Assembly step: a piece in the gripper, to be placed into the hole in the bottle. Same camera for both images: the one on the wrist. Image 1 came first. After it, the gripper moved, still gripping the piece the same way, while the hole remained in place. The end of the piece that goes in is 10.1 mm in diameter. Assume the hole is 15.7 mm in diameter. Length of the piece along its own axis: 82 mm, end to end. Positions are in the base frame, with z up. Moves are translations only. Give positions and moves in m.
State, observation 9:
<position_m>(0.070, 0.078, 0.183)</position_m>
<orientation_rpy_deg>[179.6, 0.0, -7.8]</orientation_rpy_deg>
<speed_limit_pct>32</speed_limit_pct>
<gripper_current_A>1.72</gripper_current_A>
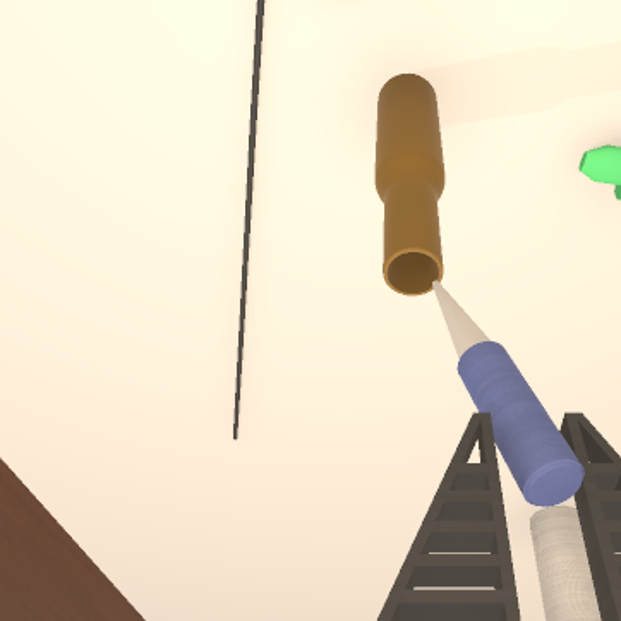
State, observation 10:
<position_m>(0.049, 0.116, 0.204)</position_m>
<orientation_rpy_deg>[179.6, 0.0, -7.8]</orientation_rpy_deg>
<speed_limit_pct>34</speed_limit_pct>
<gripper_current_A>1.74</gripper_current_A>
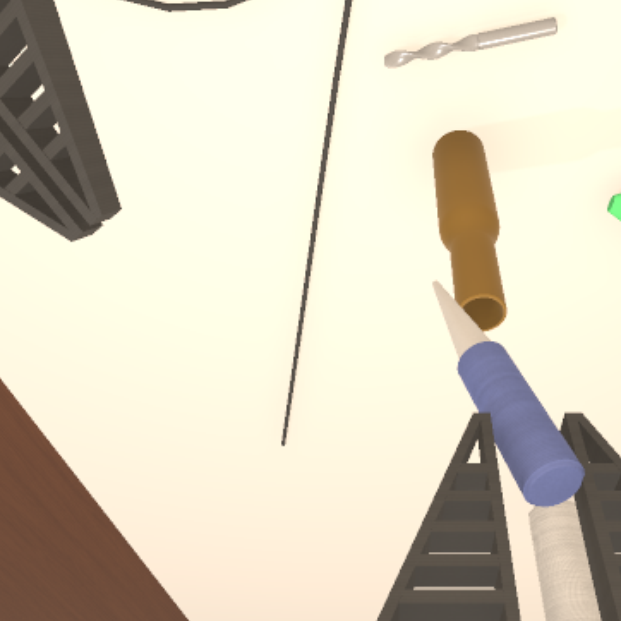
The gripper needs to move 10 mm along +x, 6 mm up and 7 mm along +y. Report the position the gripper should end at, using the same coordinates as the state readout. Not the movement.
(0.059, 0.123, 0.210)
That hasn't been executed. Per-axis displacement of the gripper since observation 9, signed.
(-0.021, 0.038, 0.021)
